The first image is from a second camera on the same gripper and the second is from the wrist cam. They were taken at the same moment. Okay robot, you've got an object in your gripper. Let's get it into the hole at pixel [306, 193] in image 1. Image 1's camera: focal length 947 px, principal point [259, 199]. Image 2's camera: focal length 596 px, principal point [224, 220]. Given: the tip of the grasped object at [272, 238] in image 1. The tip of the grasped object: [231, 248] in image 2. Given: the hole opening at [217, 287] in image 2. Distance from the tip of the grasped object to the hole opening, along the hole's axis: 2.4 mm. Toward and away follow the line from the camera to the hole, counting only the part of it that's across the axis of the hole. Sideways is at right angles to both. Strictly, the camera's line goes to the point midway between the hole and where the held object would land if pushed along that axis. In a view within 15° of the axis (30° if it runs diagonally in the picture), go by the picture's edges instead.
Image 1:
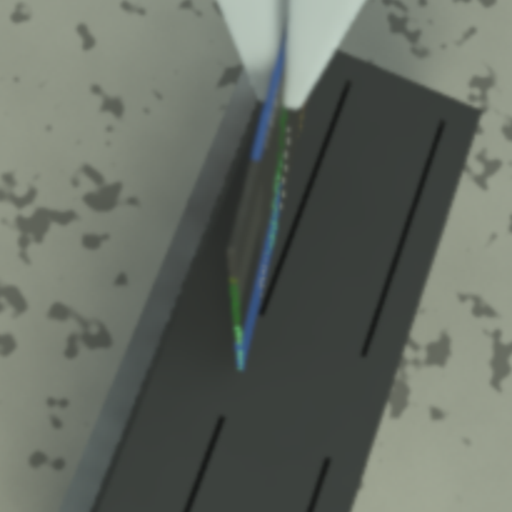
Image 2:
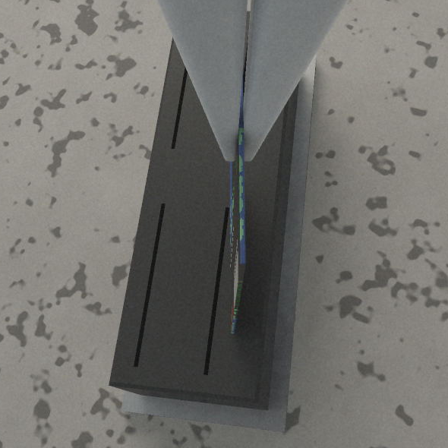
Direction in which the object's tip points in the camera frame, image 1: [-0.01, 0.32, 0.95]
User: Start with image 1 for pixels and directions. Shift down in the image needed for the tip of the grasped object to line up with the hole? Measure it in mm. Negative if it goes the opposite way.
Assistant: -10.2
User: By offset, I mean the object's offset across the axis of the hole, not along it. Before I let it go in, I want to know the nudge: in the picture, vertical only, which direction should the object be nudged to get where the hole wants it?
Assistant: Up
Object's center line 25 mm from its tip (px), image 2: [233, 224]
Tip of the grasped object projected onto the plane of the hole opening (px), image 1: [270, 240]
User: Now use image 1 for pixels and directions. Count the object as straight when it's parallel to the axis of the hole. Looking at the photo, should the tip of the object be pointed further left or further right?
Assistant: It should be pointed further left.
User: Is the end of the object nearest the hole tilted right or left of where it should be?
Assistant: right
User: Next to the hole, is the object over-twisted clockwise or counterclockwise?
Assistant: counterclockwise
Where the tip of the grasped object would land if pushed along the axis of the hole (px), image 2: [232, 251]
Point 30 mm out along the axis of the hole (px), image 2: [199, 259]
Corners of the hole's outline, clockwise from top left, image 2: [225, 210], [229, 210], [208, 371], [204, 371]
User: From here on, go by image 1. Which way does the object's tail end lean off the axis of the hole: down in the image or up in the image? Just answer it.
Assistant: Up
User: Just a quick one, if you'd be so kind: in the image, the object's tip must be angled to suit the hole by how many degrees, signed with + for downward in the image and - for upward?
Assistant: -4°
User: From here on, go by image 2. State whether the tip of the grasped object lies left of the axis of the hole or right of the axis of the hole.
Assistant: Right
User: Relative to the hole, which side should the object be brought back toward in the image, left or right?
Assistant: Left
